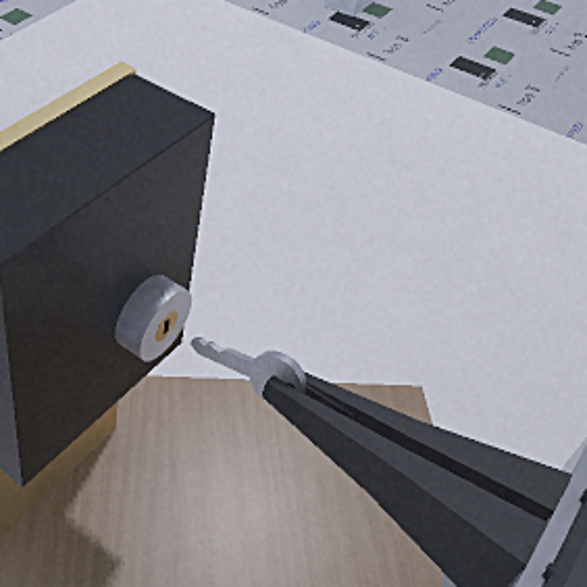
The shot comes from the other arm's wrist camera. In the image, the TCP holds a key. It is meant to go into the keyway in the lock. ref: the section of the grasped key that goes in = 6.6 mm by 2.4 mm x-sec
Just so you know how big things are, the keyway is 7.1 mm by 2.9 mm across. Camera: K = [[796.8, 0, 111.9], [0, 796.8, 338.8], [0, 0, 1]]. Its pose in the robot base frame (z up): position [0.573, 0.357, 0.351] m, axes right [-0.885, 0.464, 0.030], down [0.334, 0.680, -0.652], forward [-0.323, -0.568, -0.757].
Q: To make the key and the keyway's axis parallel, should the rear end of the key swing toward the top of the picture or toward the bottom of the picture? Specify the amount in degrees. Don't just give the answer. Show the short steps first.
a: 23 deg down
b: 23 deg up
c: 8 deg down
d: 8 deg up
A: Leading end at (192, 341)
30 mm back along its center line: (268, 375)
If it were straight, that would be at (265, 388)
The difference has a component of 12.6 px toward the top of the picture
At about 3.06 px/mm, that's 12.6 / 3.06 = 4.1 mm
Its rear end leans asin(4.1 / 30) = 8° that way, so its leading end points toward the bottom of the picture
Final answer: c
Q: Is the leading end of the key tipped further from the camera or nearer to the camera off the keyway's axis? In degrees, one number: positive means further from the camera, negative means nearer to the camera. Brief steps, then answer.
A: If it were straight, the key would be seen about 70° from end-on
It's seen about 63° from end-on
Its rear end leans 70 - 63 = 7° nearer to the camera, so its leading end points further from the camera
Final answer: 7
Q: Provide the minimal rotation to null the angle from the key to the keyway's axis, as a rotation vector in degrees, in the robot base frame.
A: [-10, -4, -2]
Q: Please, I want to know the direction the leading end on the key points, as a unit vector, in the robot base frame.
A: [0.38, -0.91, -0.19]
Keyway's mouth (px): (166, 326)
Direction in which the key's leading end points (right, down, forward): [-0.76, -0.36, 0.53]
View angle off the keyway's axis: 68 deg
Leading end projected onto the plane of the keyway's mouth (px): (167, 324)
